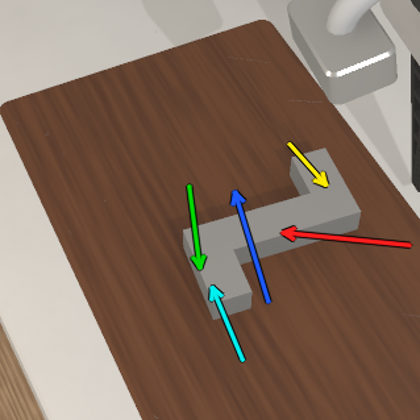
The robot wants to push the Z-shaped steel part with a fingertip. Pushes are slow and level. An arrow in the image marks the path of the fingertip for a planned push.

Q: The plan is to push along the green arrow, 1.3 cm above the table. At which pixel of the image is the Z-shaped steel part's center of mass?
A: [272, 229]

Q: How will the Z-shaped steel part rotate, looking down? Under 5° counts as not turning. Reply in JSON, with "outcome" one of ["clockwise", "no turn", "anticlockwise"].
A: {"outcome": "anticlockwise"}
